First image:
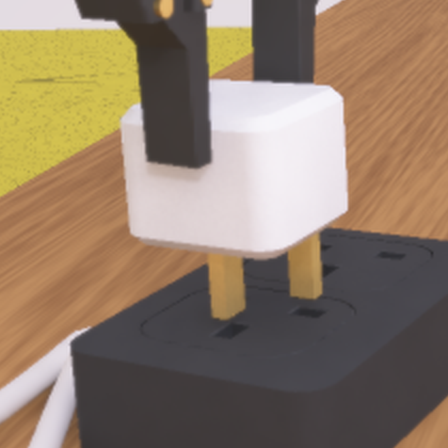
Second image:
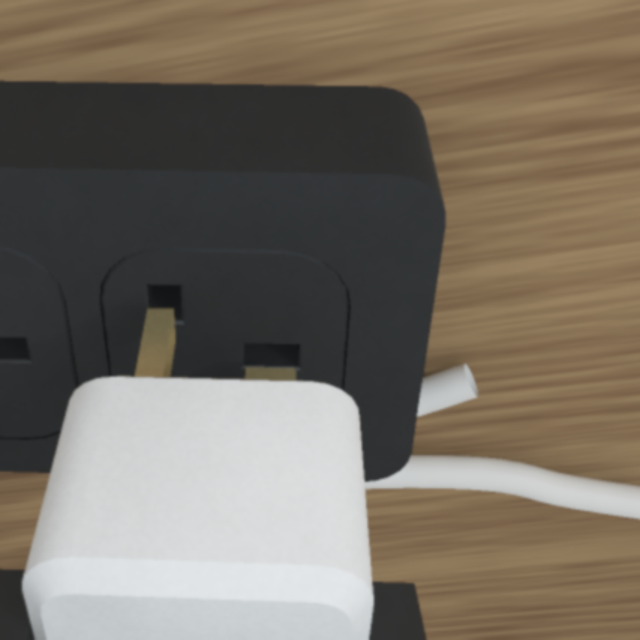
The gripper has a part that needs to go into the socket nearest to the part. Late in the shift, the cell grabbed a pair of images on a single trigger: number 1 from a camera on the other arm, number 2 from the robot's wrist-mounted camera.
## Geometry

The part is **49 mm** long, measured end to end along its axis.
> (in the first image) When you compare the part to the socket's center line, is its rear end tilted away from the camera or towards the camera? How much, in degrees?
0 degrees
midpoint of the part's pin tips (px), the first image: [245, 303]
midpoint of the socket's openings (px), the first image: [247, 318]
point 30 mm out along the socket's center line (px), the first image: [239, 196]
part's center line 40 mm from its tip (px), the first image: [234, 138]
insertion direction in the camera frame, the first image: [0.07, 0.97, 0.25]
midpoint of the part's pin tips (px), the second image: [224, 373]
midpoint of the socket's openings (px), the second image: [225, 355]
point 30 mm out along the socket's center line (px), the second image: [213, 512]
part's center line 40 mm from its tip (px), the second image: [205, 607]
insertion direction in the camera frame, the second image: [0.04, -0.57, 0.82]
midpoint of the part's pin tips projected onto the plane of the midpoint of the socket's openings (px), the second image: [225, 356]
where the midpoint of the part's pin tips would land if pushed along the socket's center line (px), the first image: [246, 318]
